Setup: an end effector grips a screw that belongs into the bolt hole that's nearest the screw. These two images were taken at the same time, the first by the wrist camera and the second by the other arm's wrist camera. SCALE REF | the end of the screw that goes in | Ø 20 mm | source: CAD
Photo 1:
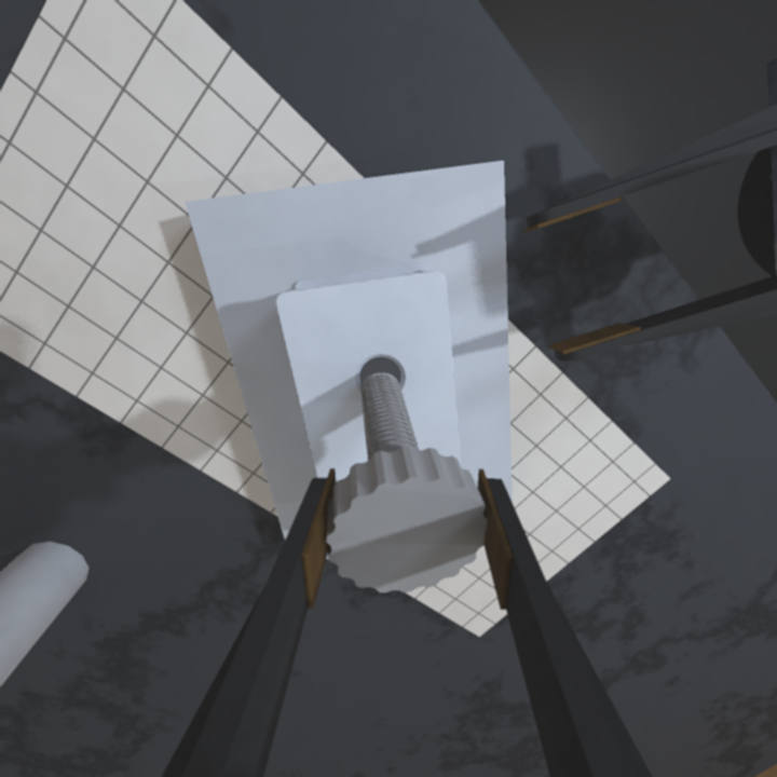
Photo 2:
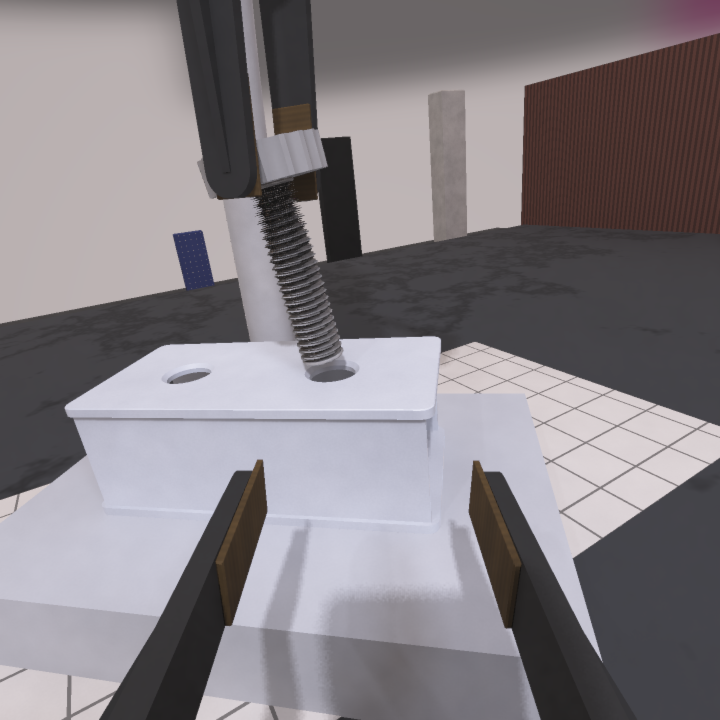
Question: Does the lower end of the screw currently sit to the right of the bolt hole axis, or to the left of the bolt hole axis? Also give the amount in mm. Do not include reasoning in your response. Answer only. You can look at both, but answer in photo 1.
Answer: left, 0.7 mm
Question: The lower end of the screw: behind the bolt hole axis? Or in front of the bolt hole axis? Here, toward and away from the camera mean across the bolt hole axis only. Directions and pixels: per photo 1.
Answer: behind
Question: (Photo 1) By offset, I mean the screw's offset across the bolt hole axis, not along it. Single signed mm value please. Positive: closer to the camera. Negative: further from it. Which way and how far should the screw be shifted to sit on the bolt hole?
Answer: 3.6
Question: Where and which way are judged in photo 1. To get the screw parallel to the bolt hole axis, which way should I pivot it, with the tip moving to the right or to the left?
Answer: right
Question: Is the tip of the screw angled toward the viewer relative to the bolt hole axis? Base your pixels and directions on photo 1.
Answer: yes
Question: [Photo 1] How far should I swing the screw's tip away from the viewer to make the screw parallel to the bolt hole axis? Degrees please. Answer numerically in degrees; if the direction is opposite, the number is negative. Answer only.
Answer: 8
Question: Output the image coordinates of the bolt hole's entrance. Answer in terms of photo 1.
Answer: [380, 378]
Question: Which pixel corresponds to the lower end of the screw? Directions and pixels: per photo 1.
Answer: [380, 389]
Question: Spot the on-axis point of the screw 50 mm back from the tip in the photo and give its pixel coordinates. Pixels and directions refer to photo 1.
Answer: [393, 453]
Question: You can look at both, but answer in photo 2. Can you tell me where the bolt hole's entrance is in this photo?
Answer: [332, 370]
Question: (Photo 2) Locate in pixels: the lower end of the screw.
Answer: [323, 356]
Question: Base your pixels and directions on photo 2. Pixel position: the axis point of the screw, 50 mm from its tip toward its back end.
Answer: [290, 249]
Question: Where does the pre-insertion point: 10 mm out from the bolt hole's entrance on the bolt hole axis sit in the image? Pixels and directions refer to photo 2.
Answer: [329, 350]
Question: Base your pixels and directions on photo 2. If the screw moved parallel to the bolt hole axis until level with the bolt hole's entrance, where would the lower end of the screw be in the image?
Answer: [325, 369]
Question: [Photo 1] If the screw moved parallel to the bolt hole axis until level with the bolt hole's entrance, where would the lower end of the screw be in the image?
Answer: [380, 384]
